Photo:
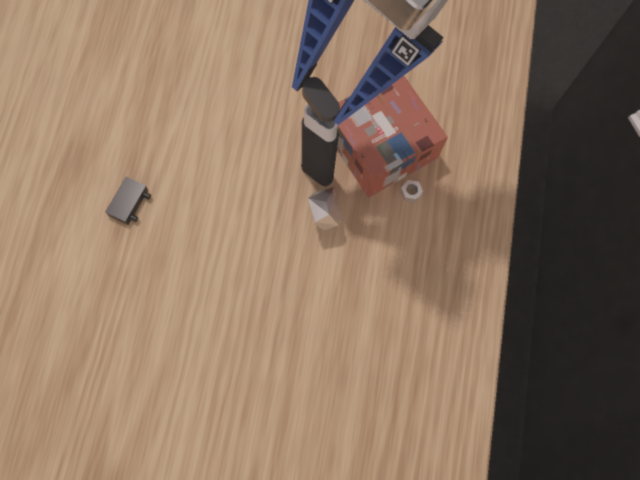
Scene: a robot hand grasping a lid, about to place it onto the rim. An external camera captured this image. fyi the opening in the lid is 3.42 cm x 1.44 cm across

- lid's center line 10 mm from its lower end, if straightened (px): [320, 96]
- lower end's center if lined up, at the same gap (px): [321, 105]
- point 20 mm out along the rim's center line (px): [321, 105]
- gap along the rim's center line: 20.2 mm
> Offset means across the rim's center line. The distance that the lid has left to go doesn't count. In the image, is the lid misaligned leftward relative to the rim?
Yes
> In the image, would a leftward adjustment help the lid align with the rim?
No
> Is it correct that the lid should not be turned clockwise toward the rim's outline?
Yes
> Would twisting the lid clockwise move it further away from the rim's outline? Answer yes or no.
Yes
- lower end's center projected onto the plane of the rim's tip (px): [319, 113]
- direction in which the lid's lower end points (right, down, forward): [-0.07, 0.10, 0.99]
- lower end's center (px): [320, 102]
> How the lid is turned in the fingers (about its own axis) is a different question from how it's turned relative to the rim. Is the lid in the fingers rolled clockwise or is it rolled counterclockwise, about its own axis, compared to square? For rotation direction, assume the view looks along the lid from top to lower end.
clockwise
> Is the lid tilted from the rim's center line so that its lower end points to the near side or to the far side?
far side
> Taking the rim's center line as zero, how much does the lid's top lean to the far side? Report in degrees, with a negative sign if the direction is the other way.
-11.0
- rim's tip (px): [321, 116]
